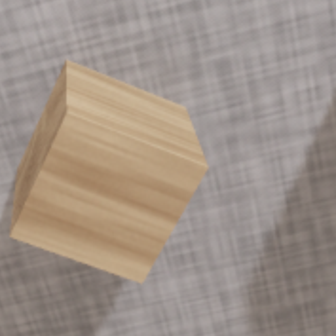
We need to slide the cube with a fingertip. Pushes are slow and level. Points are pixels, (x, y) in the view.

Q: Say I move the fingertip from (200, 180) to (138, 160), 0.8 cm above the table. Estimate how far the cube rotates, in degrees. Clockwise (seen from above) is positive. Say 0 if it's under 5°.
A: 0

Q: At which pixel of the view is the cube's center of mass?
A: (103, 168)

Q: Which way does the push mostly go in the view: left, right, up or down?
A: left
